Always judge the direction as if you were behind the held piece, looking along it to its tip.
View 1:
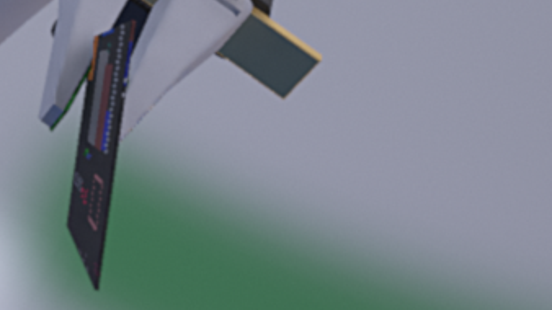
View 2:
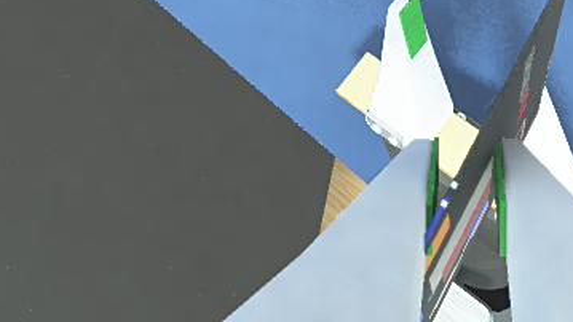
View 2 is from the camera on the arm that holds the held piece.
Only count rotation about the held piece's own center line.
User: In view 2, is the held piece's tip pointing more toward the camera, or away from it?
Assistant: Away

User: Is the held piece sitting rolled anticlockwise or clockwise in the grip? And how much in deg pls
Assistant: 28 degrees clockwise

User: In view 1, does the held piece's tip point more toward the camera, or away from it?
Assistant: Toward
